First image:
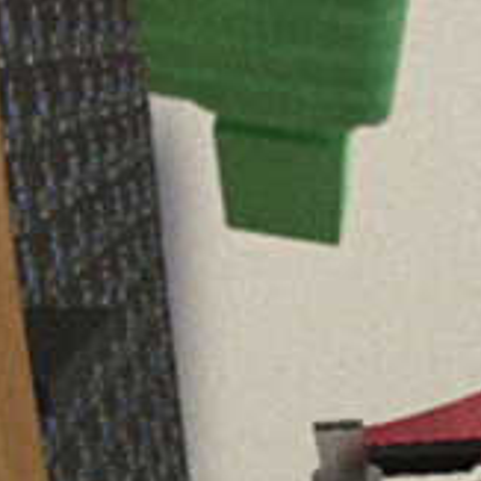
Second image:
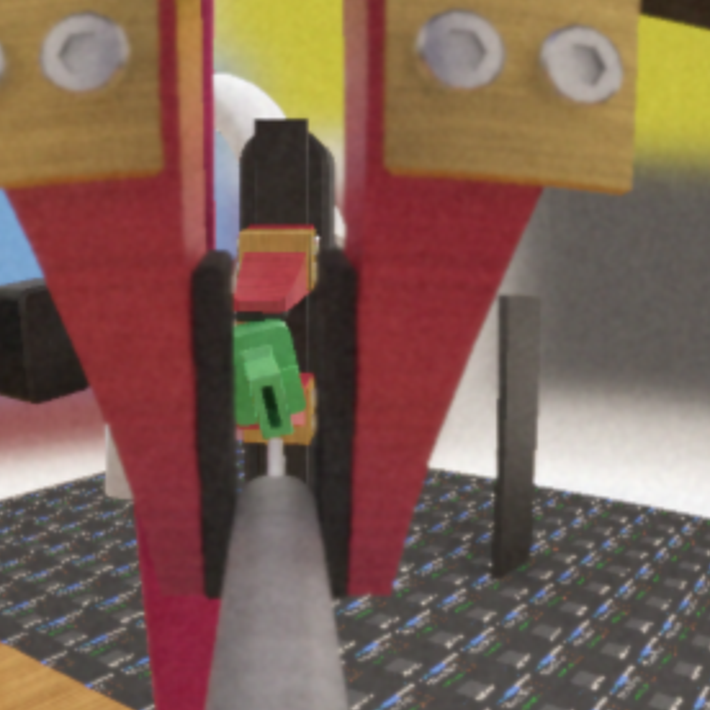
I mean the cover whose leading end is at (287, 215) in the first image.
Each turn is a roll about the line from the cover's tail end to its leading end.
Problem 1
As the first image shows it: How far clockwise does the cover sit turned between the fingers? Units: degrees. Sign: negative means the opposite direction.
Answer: 13
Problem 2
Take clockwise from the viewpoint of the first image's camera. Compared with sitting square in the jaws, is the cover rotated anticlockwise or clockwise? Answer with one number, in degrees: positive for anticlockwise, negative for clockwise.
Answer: -13
